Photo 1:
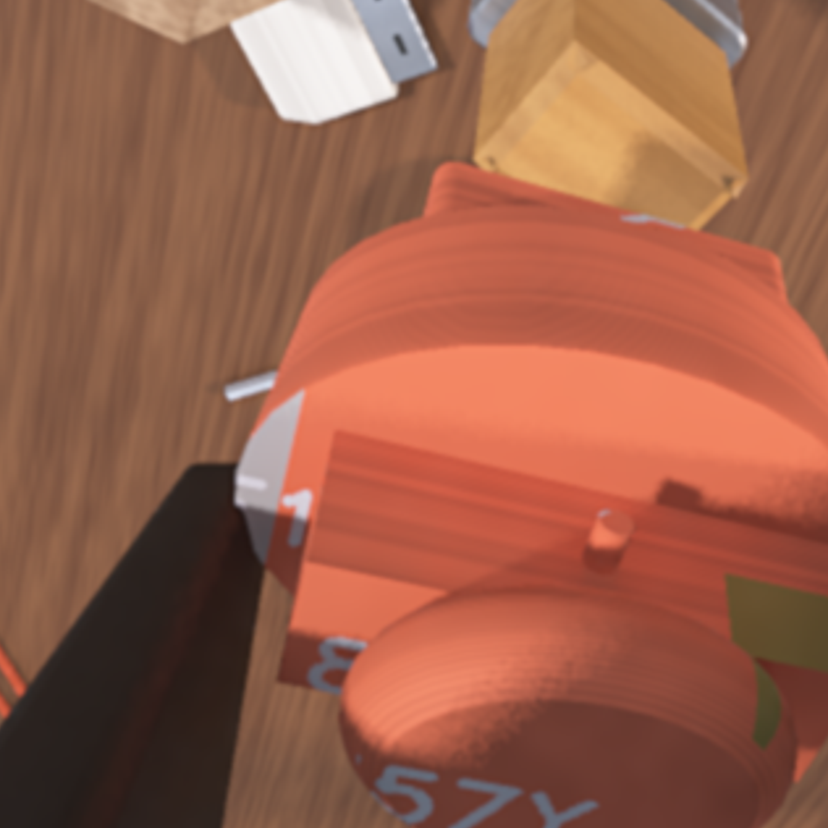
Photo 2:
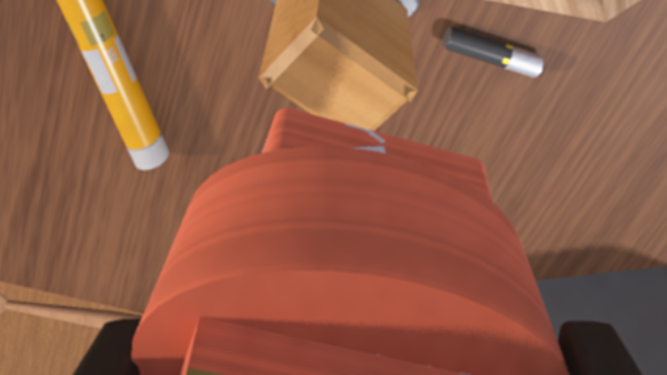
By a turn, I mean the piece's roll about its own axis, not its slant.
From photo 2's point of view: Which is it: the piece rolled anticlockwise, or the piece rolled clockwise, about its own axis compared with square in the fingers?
clockwise
